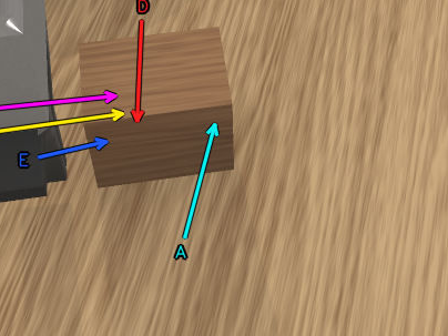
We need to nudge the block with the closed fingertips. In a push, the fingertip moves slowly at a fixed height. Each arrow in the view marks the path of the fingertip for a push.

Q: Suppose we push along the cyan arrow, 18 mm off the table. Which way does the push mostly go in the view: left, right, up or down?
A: up

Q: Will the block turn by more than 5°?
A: Yes.
